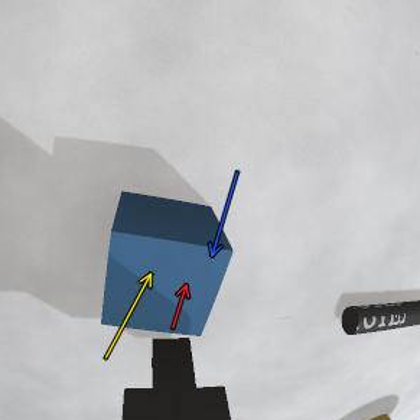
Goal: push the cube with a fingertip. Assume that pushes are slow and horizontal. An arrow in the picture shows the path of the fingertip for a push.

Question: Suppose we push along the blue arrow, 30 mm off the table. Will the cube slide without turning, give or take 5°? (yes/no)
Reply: no

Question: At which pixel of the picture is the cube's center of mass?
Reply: (160, 261)
